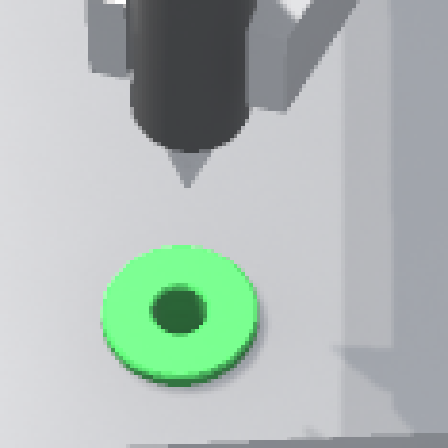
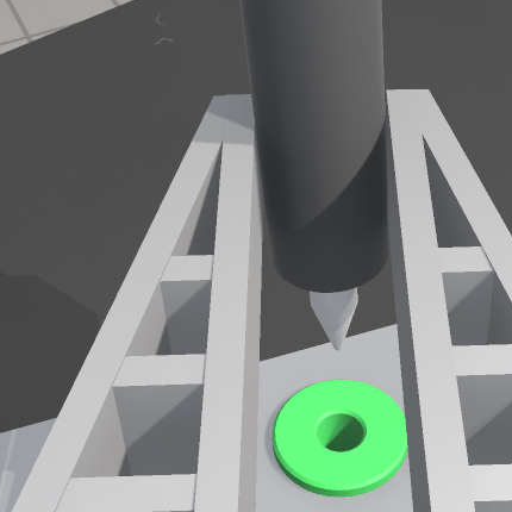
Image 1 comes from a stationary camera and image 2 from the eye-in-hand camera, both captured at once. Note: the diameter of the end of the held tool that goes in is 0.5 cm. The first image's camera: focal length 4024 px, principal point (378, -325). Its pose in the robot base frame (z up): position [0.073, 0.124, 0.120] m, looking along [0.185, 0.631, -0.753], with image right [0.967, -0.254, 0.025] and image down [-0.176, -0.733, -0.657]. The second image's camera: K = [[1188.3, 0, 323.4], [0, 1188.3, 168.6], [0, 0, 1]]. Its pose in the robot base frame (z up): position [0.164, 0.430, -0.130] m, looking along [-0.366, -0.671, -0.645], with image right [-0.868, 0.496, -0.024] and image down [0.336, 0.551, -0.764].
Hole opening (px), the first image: (180, 309)
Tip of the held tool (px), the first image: (187, 185)
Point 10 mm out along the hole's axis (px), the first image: (179, 258)
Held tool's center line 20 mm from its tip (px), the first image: (192, 74)
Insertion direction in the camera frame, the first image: [-0.02, 0.66, 0.75]
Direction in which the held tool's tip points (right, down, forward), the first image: [-0.06, 0.65, 0.76]
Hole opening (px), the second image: (340, 430)
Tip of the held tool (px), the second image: (337, 348)
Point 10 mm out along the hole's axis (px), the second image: (338, 377)
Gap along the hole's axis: 18.9 mm
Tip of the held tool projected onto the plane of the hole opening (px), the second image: (340, 452)
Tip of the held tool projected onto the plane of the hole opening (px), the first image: (189, 284)
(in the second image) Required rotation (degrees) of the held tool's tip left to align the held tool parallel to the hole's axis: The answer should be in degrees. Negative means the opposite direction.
2
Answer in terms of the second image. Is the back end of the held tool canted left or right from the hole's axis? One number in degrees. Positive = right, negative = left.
-2
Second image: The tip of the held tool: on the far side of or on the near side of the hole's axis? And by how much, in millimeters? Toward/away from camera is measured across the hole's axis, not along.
3.3 mm to the near side
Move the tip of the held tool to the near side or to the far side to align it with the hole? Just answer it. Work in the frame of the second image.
Far side
